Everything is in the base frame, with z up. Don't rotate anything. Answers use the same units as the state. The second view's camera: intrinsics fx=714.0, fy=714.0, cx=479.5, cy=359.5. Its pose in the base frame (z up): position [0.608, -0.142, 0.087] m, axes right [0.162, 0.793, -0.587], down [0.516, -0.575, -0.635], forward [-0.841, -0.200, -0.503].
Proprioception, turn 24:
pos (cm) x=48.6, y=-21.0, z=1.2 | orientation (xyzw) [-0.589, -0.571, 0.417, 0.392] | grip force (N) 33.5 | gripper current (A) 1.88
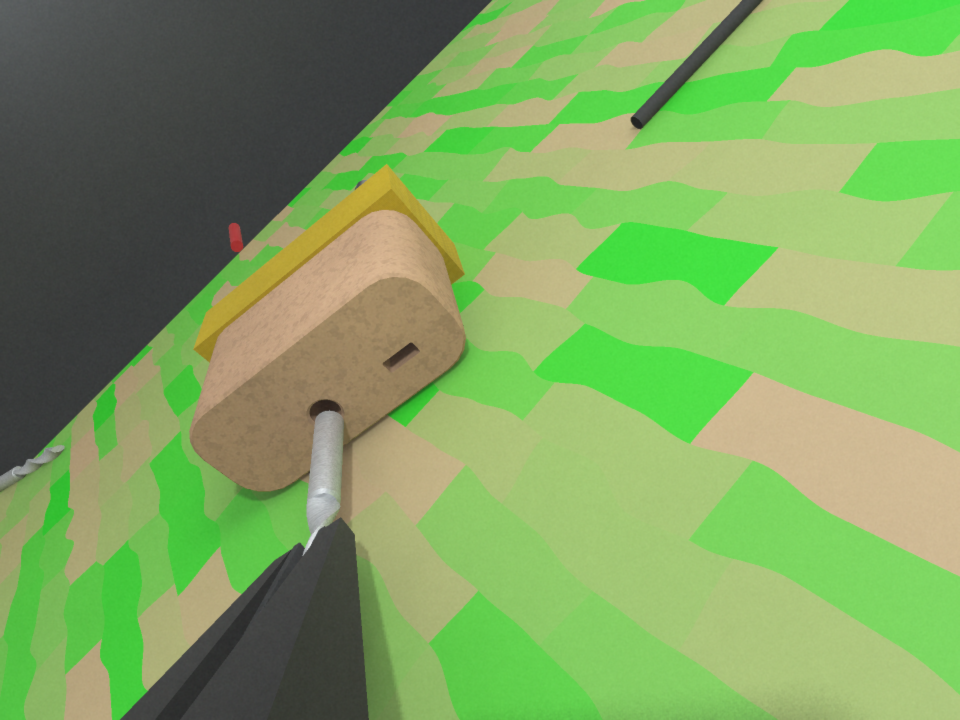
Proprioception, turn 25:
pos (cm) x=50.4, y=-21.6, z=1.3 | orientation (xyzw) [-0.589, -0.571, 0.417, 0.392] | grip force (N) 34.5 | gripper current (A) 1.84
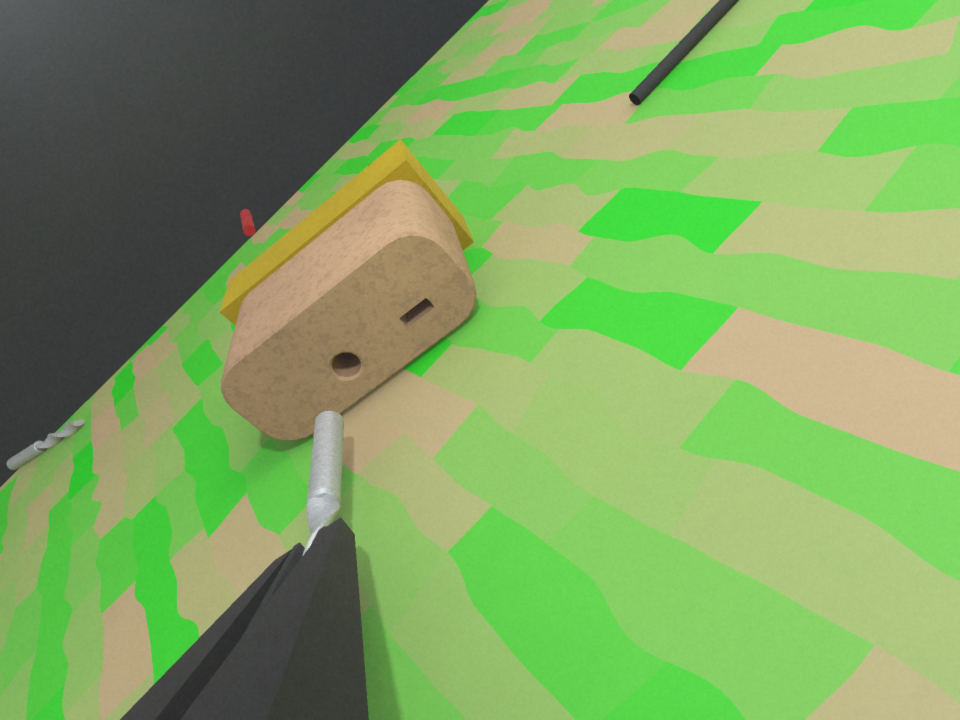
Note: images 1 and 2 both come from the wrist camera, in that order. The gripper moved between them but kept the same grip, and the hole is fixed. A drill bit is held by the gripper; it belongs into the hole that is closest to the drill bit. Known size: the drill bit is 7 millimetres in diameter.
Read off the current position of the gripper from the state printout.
x=50.4, y=-21.6, z=1.3

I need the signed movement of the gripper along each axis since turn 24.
x=1.8, y=-0.6, z=0.1

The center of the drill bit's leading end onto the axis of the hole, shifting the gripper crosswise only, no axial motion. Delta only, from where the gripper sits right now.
x=0.0, y=0.6, z=0.1
